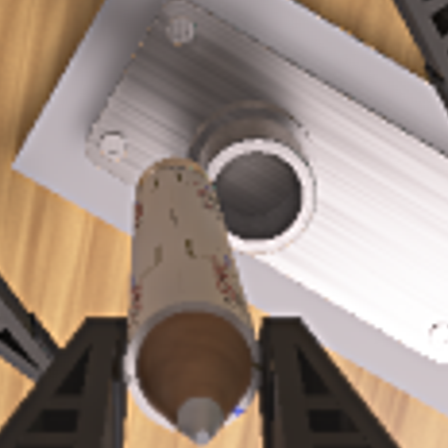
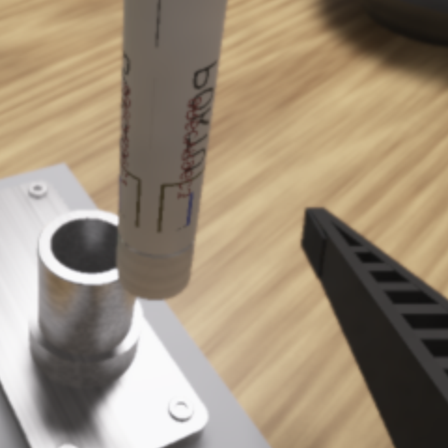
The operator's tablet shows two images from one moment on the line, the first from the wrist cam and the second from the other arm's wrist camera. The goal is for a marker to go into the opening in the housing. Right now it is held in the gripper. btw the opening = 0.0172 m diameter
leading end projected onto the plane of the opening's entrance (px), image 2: (153, 276)
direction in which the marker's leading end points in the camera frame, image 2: [-0.02, 0.73, 0.68]

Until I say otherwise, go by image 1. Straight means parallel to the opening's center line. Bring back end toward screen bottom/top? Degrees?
Toward screen bottom, 3°

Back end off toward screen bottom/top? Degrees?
Toward screen top, 3°
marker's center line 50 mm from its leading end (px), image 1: (180, 249)
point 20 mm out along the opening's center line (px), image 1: (262, 222)
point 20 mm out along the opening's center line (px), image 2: (95, 169)
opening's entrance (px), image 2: (90, 244)
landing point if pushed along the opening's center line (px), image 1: (174, 195)
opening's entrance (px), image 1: (257, 197)

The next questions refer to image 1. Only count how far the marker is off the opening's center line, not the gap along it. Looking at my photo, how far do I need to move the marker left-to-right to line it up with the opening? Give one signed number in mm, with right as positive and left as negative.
+15 mm

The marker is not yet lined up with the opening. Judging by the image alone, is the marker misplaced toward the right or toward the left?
Toward the left

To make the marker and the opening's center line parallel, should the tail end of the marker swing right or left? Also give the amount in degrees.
left, 2°
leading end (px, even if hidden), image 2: (153, 275)
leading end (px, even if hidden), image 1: (174, 196)

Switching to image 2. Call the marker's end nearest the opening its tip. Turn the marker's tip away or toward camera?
toward
